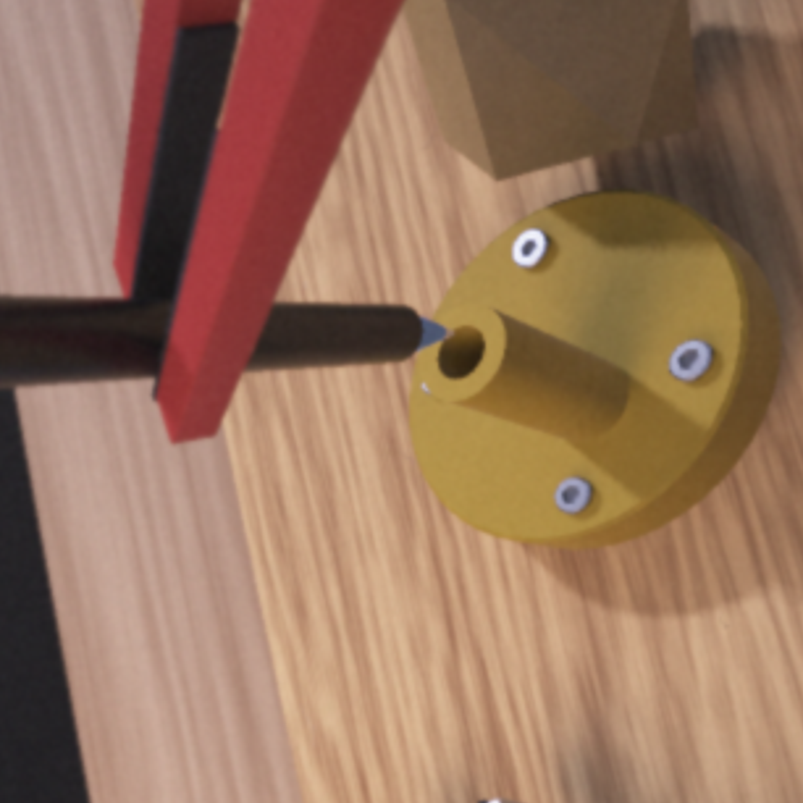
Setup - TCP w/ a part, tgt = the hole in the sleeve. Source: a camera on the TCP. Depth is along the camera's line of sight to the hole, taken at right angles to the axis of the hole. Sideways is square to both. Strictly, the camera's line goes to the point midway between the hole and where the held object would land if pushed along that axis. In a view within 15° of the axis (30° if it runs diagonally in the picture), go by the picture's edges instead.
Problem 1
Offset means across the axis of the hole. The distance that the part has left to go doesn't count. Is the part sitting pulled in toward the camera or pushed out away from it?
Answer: Pulled in toward the camera, 1 mm.
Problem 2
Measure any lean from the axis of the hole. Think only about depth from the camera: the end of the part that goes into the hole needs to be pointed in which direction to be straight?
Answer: Toward the camera
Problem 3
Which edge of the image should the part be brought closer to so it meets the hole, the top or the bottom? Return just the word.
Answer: bottom
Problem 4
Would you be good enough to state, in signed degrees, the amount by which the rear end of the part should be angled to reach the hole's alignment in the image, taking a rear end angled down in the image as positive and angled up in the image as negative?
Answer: -9°
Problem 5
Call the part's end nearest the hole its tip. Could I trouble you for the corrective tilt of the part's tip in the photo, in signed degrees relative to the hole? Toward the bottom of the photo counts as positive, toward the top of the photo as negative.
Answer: +9°
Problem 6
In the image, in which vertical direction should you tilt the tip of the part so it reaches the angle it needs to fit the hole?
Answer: Down
